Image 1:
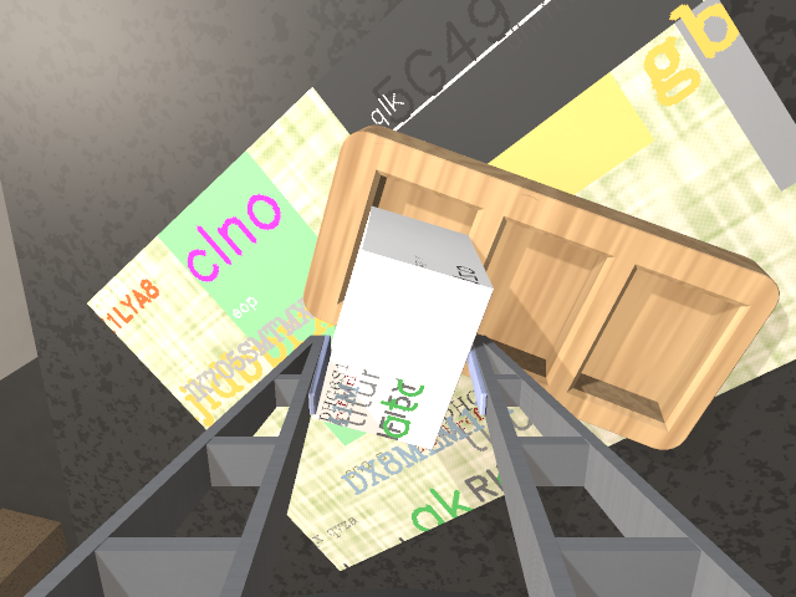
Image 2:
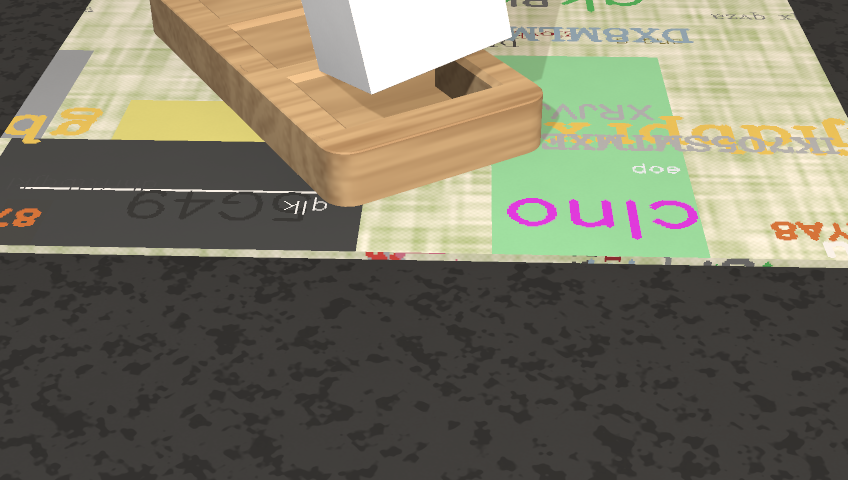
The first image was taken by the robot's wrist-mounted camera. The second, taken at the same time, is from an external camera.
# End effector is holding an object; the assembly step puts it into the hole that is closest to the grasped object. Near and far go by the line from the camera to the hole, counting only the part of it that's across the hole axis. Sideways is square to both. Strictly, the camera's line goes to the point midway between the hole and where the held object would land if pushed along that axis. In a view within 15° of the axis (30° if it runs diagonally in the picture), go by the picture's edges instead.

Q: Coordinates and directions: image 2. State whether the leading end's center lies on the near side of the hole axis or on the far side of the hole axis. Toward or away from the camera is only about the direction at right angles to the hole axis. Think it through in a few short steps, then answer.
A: Image 2: leading end at [414, 54], hole at [394, 80]
Image 1: leading end at [399, 286], hole at [406, 259]
Let g be the gap along the axis, d the offset away from image 2's camera, and s the offset to the right in image 2
s ≈ 7.0 mm
In image 2 it looks 8.6 mm out along the axis: 0.9 g + 0.44 d = 8.6
In image 1 it looks 3.2 mm across the axis (right is positive): 0.95 d - 0.31 s = 3.2
Solving: g = 6.8 mm, d = 5.7 mm
So: far side

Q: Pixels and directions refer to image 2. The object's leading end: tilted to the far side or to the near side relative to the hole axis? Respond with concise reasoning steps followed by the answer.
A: If it were straight, the object would be seen about 65° from end-on
It's seen about 71° from end-on
Its rear end leans 71 - 65 = 6° to the far side, so its leading end points to the near side
So: near side

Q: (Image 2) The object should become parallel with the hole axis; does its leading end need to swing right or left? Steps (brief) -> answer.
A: Leading end at [414, 54]
10 mm back along its center line: [408, 26]
If it were straight, that would be at [414, 27]
The difference has a component of 5.9 px left
At about 3.01 px/mm, that's 5.9 / 3.01 = 2.0 mm
Its rear end leans asin(2.0 / 10) = 12° that way, so its leading end points right
So: left

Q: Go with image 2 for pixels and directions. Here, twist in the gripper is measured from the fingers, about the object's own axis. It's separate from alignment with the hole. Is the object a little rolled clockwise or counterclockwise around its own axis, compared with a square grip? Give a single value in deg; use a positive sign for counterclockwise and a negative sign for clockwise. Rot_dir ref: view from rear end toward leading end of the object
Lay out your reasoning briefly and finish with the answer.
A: Across its leading end, its midline runs from [344, 82] to [481, 27]
Square in the fingers, that would run from [359, 86] to [466, 25]
So it's rolled about 17° clockwise
So: -17
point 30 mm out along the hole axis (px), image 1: [388, 288]
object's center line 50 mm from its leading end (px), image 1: [399, 339]
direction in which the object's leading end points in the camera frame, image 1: [0.00, -0.34, 0.94]
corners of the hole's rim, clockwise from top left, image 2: [294, 78], [435, 42], [495, 83], [348, 124]
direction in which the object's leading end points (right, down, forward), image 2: [0.20, 0.87, 0.46]
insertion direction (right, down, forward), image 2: [0.01, 0.83, 0.55]
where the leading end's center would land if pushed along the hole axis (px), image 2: [414, 73]
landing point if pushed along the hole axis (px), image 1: [402, 280]
